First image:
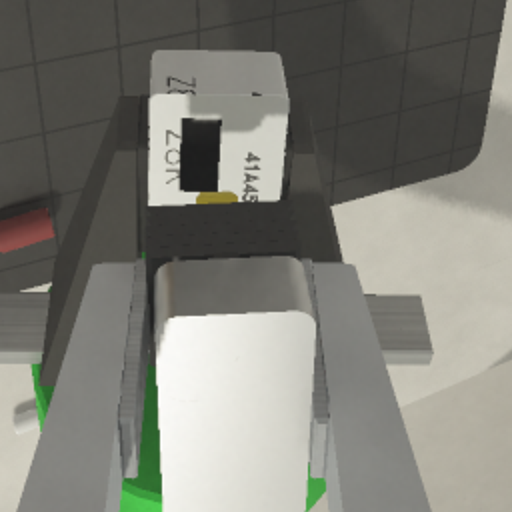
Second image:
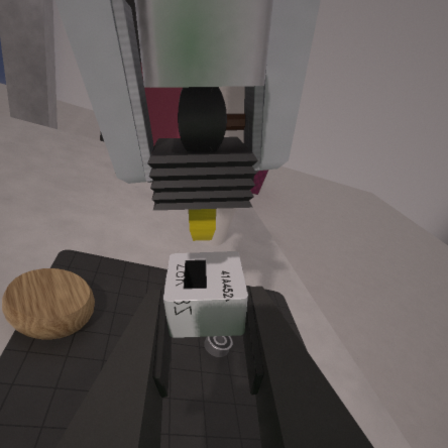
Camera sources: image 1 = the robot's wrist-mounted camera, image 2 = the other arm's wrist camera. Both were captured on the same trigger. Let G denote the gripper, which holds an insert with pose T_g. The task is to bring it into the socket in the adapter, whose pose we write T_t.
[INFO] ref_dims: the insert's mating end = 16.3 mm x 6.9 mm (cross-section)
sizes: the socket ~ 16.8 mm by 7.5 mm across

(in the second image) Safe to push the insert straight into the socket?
No. Twist the insert 3° clockwise, as seen from its rear end. Move the insert 2.4 mm left and 2.1 mm farther from the camera. Then push it straight in.

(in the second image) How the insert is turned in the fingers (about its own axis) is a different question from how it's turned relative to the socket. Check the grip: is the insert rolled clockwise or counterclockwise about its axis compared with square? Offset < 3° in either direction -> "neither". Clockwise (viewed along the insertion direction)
neither

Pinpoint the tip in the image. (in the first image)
(215, 220)

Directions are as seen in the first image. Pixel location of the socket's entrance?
(199, 155)

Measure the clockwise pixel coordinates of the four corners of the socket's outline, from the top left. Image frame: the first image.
(181, 118), (221, 118), (217, 191), (179, 191)

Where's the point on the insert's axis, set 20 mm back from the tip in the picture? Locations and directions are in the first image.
(223, 301)

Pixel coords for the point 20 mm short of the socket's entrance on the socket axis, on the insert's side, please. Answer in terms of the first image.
(202, 225)

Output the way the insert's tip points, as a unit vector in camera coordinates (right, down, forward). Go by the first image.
[-0.07, -0.45, 0.89]

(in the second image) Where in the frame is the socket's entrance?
(195, 273)

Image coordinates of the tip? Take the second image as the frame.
(201, 231)

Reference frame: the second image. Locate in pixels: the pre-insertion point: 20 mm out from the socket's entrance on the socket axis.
(191, 215)

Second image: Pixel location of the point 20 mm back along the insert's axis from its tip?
(200, 155)

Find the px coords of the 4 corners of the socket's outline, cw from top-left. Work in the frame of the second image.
(185, 260), (205, 259), (207, 288), (183, 289)

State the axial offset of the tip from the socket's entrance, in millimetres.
16.1

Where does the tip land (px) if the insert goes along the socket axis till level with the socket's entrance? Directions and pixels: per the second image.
(202, 276)

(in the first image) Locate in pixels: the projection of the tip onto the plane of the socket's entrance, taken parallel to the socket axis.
(212, 164)

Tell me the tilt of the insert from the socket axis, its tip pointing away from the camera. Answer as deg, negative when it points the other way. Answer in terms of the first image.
+1
